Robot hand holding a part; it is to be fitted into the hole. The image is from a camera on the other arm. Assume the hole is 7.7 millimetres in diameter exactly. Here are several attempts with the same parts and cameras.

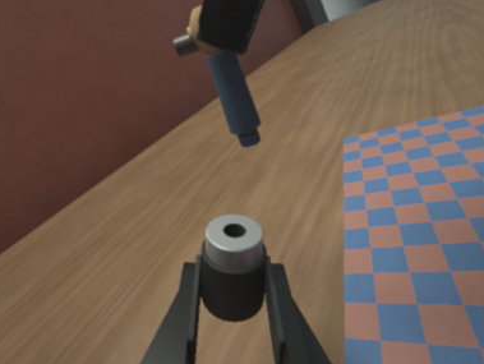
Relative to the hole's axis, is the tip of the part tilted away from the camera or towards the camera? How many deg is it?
away, 3.6 degrees
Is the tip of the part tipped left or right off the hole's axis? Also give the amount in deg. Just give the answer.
right, 20.0 degrees
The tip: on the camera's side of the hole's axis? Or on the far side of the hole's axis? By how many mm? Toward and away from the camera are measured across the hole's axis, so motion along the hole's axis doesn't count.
far side, 2.8 mm
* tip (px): (250, 142)
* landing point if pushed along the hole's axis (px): (247, 226)

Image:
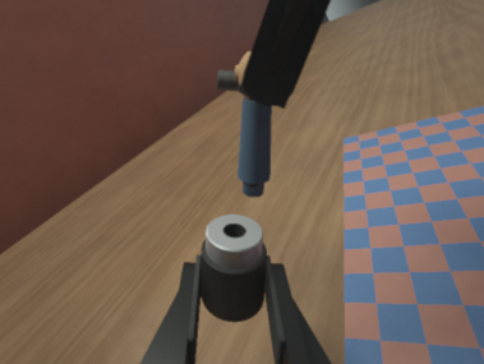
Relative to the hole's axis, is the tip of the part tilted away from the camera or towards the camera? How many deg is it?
0.0 degrees
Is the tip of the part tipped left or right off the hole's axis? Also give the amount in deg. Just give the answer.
0.0 degrees
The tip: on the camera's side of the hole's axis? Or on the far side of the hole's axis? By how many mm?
camera's side, 0.3 mm
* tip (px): (253, 192)
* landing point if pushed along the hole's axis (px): (251, 232)

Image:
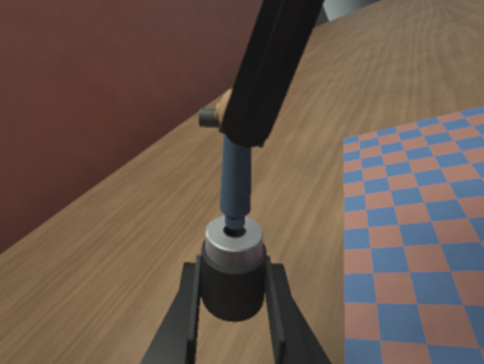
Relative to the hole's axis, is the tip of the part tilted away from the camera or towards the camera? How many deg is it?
0.0 degrees
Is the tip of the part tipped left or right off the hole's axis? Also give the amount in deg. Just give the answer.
0.0 degrees
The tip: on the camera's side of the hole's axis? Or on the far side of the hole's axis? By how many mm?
0.0 mm
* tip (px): (234, 223)
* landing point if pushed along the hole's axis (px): (234, 230)

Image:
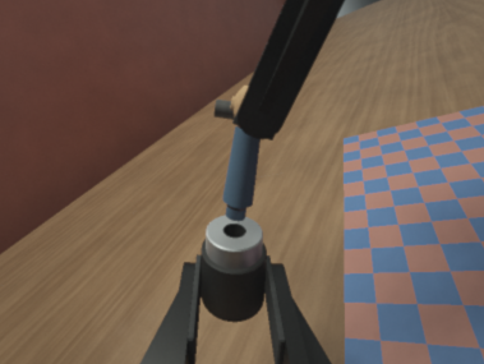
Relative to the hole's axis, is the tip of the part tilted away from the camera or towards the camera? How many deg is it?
towards, 7.0 degrees
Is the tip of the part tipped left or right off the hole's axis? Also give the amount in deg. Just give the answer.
left, 6.4 degrees
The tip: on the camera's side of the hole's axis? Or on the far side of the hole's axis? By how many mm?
far side, 2.6 mm
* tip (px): (235, 216)
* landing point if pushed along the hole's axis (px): (235, 225)

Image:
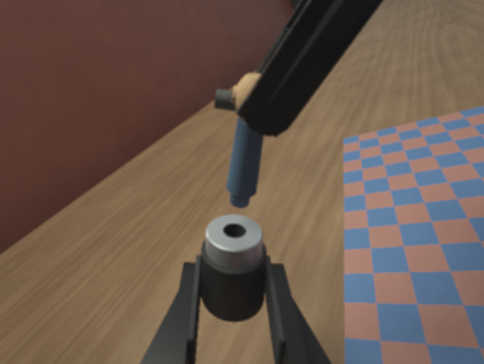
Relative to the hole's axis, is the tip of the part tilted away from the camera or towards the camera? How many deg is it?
away, 6.7 degrees
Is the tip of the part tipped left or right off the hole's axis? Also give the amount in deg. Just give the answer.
left, 5.4 degrees
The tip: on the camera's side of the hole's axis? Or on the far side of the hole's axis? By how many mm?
far side, 4.4 mm
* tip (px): (239, 201)
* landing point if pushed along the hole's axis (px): (238, 222)

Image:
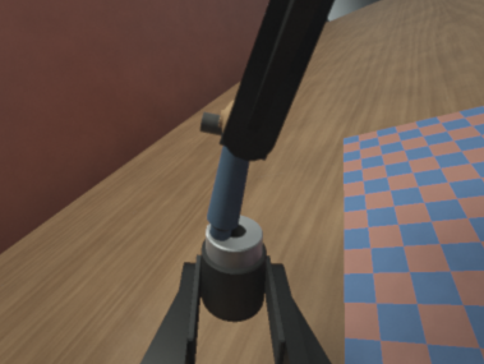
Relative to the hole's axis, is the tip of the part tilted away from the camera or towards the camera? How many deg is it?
away, 0.7 degrees
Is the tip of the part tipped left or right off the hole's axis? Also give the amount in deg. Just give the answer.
left, 9.1 degrees
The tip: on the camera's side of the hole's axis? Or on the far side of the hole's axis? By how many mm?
camera's side, 3.7 mm
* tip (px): (219, 234)
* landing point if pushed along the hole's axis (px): (219, 237)
